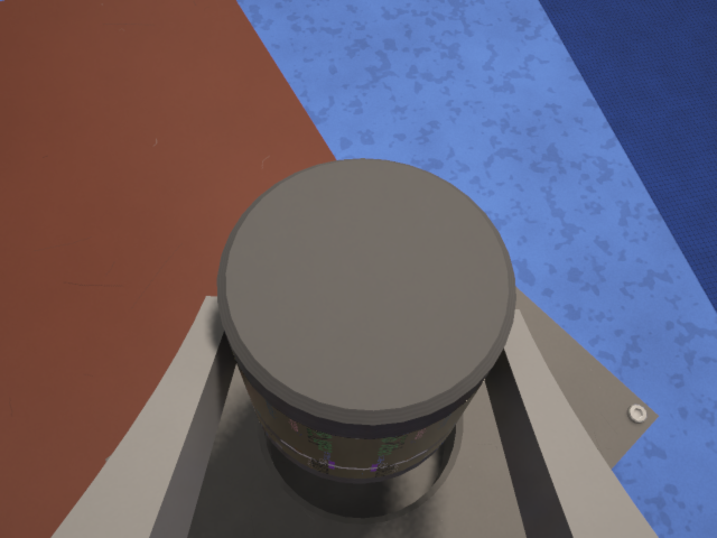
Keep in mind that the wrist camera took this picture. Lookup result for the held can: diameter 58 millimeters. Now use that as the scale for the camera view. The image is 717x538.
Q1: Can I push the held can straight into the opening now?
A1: Not yet. Move the held can 2.4 mm right. Then slide it straight in.

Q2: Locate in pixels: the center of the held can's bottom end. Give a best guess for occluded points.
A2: (357, 375)

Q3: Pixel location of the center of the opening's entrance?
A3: (360, 413)

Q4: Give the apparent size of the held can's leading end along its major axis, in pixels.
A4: 197 px

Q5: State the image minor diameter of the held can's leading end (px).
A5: 188 px

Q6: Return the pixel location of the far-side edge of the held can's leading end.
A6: (368, 288)

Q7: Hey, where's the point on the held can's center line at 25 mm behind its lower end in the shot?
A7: (360, 340)

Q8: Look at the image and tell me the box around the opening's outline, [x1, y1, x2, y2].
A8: [263, 324, 456, 516]

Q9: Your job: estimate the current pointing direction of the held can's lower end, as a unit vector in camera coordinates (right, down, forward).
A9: [-0.04, 0.48, 0.88]

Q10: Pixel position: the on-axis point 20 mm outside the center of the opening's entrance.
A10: (363, 395)

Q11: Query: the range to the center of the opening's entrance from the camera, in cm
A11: 21.2 cm

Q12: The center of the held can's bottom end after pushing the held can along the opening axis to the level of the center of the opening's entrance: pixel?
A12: (353, 413)

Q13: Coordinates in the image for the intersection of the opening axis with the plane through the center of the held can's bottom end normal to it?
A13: (366, 375)
